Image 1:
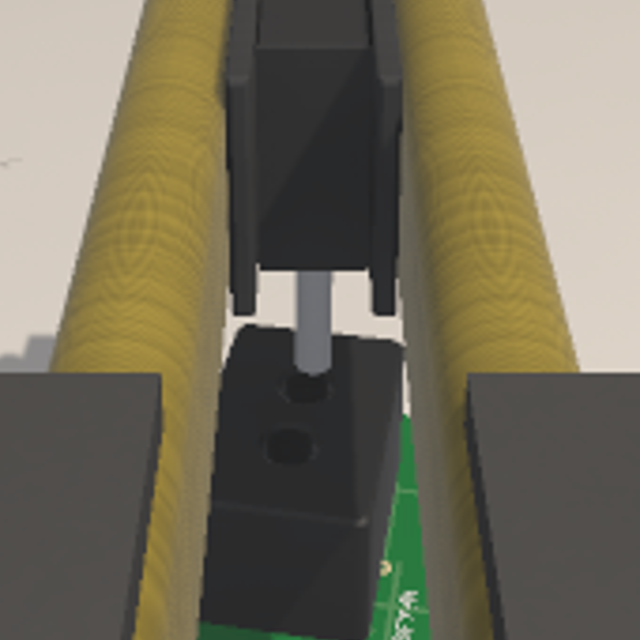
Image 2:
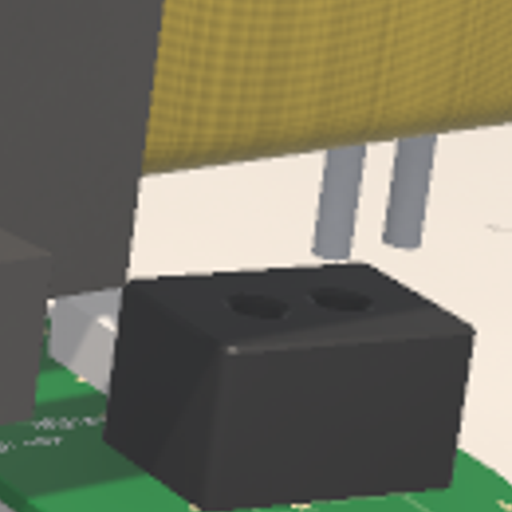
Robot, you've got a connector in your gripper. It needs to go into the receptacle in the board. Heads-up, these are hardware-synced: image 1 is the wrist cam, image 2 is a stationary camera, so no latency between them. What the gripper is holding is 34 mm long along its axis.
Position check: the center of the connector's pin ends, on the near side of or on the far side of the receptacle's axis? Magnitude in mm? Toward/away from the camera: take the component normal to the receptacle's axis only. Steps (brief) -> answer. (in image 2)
Image 2: bottom at x=366, y=248, receptacle at x=299, y=303
Image 1: bottom at x=313, y=334, receptacle at x=298, y=412
Let g be the gap along the axis, d the offset away from image 2's camera, and s the offset to the right in image 2
s ≈ 4.7 mm
In image 2 it looks 5.2 mm out along the axis: 0.95 g + 0.32 d = 5.2
In image 1 it looks 1.5 mm across the axis (right is positive): -0.67 d + 0.74 s = 1.5
Solving: g = 4.5 mm, d = 3.0 mm
=> far side, 3.0 mm

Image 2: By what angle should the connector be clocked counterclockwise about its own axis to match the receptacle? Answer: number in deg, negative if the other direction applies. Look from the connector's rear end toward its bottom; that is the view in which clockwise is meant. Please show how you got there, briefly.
Across its bottom, its midline runs from x=353, y=242 to x=379, y=254
Matched to the receptacle, that would run from x=355, y=242 to x=376, y=254
So it's rolled about 10° counterclockwise
=> -10
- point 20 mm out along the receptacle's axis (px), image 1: x=297, y=224
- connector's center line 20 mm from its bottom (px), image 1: x=313, y=145
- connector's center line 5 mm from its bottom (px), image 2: x=375, y=190
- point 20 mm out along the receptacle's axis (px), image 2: x=333, y=67
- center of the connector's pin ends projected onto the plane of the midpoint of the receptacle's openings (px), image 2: x=358, y=300
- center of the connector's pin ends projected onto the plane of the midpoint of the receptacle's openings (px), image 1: x=313, y=373
